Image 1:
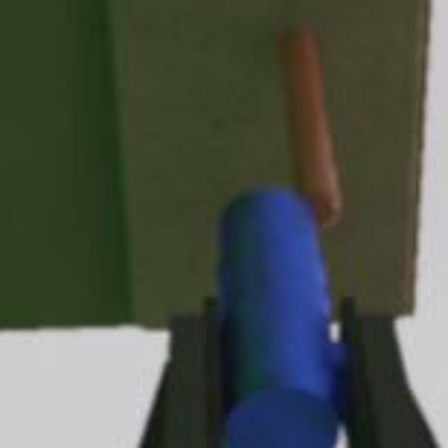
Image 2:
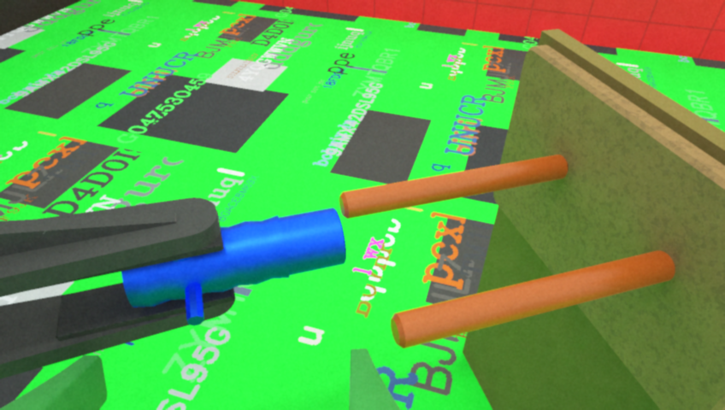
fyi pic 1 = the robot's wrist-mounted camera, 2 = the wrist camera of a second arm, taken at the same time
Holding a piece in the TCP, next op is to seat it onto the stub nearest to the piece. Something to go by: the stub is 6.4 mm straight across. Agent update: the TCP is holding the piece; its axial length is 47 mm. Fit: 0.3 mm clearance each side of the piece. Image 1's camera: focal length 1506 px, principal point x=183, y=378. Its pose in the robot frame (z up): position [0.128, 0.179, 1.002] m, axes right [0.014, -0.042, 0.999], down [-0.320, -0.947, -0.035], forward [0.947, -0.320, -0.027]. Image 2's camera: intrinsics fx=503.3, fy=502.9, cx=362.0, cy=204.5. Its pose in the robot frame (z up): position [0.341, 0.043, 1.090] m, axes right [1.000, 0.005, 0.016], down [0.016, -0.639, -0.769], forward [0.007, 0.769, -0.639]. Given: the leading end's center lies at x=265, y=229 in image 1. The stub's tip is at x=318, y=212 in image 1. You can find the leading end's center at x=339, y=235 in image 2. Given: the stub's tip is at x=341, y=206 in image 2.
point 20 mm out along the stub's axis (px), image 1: x=329, y=288
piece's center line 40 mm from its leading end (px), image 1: x=279, y=398
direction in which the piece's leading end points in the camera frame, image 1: [0.00, -0.59, 0.81]
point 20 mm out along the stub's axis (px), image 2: x=254, y=221
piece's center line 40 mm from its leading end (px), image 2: x=162, y=269
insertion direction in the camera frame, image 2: [0.96, -0.17, 0.23]
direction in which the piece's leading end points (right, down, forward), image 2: [0.96, -0.17, 0.23]
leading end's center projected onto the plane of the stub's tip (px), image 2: x=343, y=234
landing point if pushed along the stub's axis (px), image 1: x=264, y=225
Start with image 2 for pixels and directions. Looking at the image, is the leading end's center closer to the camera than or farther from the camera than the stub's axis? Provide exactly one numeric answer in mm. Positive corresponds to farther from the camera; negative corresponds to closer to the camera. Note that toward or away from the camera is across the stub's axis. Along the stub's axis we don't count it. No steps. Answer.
4
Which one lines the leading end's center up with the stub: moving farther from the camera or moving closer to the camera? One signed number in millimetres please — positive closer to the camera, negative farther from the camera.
4
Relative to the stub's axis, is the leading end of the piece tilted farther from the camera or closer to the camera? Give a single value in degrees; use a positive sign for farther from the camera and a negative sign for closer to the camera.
0
